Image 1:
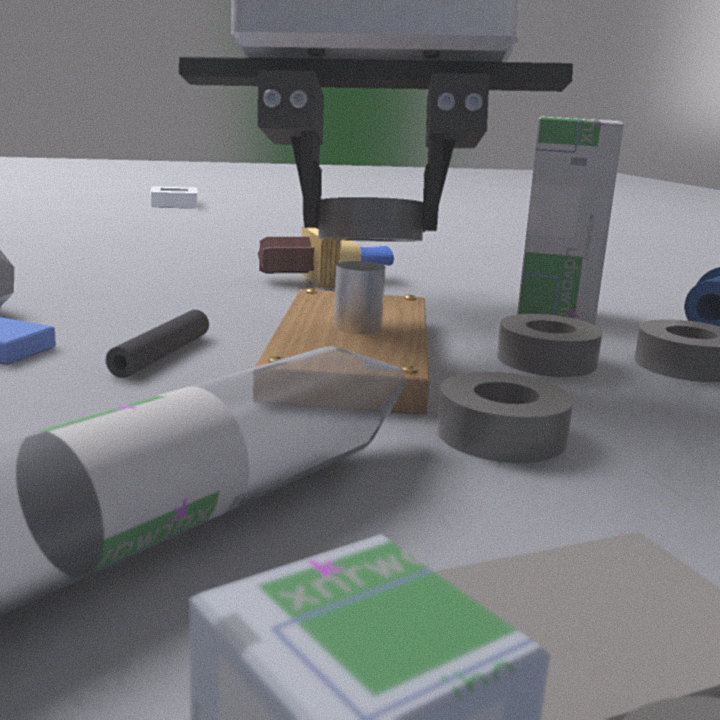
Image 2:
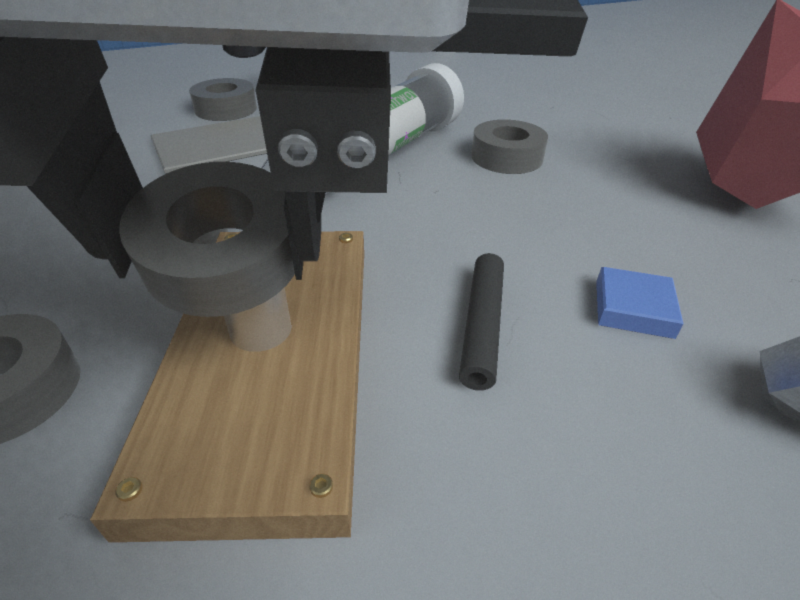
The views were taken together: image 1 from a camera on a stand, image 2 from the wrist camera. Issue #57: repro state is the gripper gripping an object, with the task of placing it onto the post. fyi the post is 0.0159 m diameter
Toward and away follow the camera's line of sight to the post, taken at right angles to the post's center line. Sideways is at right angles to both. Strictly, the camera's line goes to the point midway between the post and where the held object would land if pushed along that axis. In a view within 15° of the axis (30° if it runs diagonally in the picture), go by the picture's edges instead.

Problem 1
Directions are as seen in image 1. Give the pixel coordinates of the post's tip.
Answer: [361, 265]
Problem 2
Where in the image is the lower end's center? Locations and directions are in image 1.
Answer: [370, 239]
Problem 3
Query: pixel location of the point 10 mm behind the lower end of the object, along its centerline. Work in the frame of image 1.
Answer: [371, 208]
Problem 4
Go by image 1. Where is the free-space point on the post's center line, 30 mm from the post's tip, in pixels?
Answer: [366, 170]
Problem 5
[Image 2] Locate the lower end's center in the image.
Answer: [223, 255]
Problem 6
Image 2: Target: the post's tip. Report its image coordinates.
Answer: [246, 267]
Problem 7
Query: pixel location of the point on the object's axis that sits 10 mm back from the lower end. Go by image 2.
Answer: [213, 221]
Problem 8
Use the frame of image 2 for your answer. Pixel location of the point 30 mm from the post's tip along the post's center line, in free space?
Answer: [217, 146]
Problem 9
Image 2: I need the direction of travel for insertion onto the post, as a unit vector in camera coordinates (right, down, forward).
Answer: [-0.01, 0.76, 0.65]
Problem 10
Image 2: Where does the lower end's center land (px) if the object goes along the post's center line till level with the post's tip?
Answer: [231, 282]
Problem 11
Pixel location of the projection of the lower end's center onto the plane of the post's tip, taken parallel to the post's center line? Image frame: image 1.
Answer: [369, 263]
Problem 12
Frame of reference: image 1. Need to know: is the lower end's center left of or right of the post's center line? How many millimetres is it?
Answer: right, 2.5 mm
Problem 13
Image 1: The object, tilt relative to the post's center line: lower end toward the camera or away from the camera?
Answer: toward
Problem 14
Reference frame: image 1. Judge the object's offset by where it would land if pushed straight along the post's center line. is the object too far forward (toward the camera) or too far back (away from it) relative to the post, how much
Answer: too far back, 5.4 mm
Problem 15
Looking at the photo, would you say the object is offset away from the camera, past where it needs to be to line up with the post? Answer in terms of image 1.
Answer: Yes
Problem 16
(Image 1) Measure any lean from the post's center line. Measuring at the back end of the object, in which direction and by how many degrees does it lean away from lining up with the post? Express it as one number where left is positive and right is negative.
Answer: +2°
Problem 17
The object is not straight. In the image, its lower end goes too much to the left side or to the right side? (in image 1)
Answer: right
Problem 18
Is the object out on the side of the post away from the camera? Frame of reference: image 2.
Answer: No
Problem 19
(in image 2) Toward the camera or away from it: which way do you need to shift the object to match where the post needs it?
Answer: Away
